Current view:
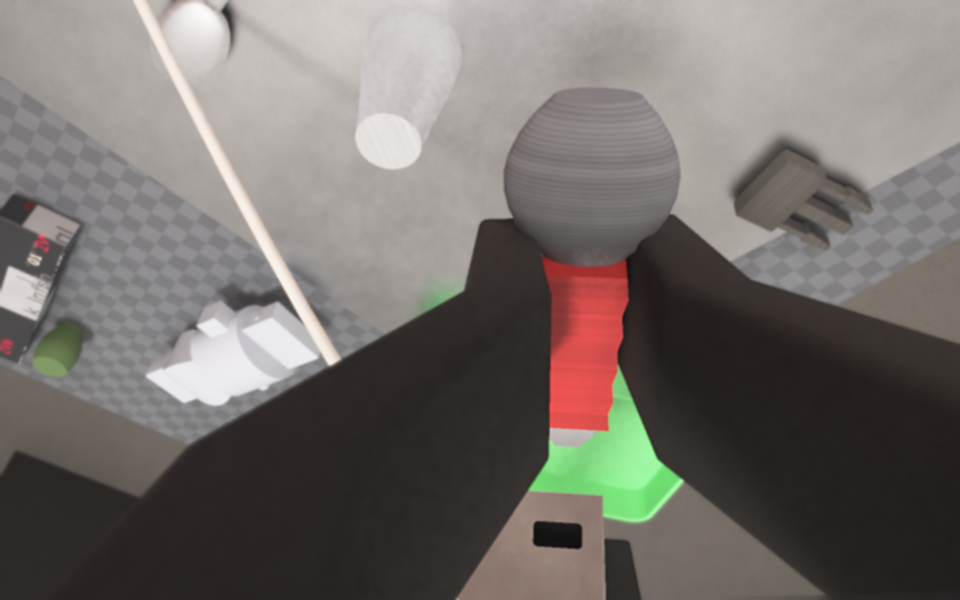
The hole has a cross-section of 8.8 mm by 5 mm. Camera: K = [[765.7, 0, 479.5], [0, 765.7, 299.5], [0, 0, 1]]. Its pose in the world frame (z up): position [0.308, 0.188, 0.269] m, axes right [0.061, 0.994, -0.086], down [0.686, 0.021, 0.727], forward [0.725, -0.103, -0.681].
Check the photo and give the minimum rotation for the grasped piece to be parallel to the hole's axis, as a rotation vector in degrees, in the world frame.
[0, 6, 0]

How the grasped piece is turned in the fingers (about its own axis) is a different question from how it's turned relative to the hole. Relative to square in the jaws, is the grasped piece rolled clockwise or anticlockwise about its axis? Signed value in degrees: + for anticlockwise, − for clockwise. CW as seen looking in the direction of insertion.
-6

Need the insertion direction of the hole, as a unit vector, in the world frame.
[1.00, -0.03, 0.00]

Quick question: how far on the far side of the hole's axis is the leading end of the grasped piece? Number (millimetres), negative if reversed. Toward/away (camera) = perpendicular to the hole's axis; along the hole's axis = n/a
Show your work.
Tip at [566, 441], hole at [557, 534]
Gap along the axis ≈ 29.8 mm
Pushed straight in, it lands at [557, 533]
Its miss has a component of 1.6 px further from the camera
Scale that way ≈ 5.24 px/mm
Offset = 1.6 / 5.24 = 0.3 mm
Final answer: 0.3

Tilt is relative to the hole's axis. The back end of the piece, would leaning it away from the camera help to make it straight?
No

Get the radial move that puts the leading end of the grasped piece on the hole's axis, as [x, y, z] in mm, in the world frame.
[0.0, 0.0, 0.3]

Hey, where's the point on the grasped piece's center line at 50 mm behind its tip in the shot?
[593, 145]

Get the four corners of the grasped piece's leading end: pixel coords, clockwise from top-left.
[554, 436], [578, 437], [578, 447], [554, 445]

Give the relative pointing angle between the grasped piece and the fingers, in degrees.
72°

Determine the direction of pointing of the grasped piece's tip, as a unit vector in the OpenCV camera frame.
[0.02, 0.76, 0.65]
